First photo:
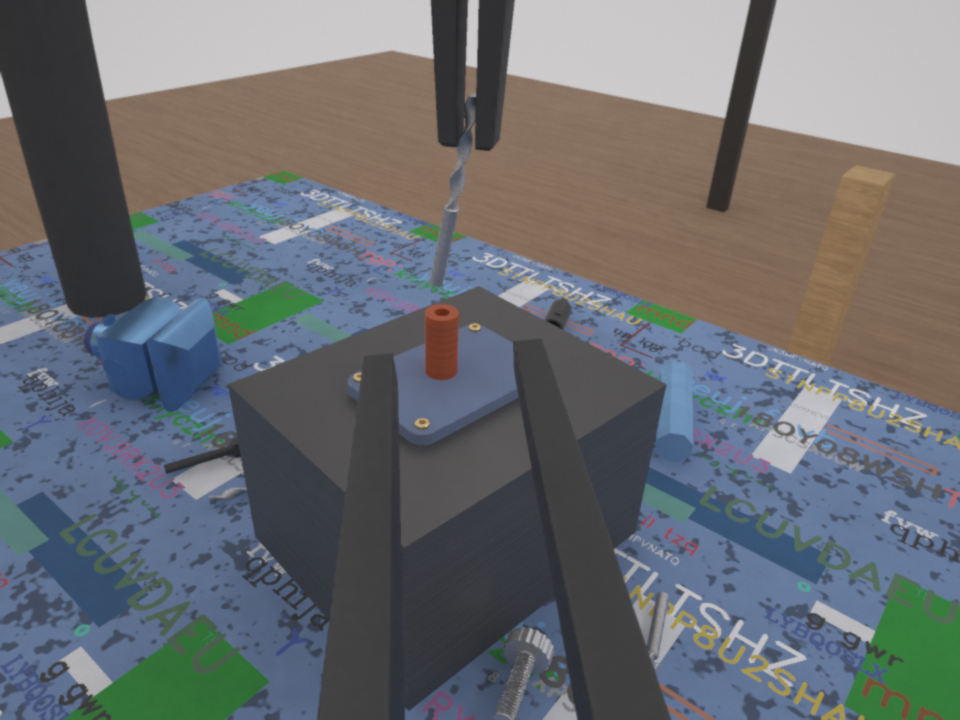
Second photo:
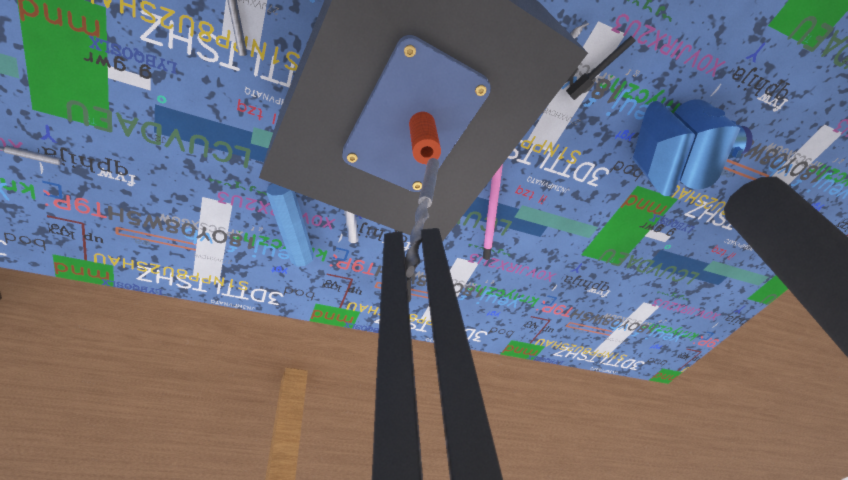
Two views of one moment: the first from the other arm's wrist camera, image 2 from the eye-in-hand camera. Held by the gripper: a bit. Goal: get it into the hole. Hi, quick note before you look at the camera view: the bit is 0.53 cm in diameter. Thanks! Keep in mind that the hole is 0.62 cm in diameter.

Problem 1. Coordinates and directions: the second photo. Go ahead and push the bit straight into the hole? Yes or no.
No. Tilt the bit's rear end 11 degrees right and 6 degrees away from the camera, pivoting on its leading end. Shift the bit 2.0 mm left and 2.2 mm away from the camera. Then slide it straight in.
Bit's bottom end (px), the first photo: [436, 283]
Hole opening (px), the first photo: [442, 312]
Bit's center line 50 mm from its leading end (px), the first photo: [460, 163]
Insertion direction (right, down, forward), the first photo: [-0.03, 0.84, 0.54]
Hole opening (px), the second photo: [426, 152]
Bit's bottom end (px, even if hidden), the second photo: [433, 162]
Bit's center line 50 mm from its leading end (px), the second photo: [419, 228]
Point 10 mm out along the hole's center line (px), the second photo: [428, 163]
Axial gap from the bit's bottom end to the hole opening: 13.7 mm
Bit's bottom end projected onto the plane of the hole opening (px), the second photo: [430, 147]
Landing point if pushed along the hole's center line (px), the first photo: [435, 314]
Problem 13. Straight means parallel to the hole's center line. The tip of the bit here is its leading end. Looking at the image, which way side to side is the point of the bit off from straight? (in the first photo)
Left
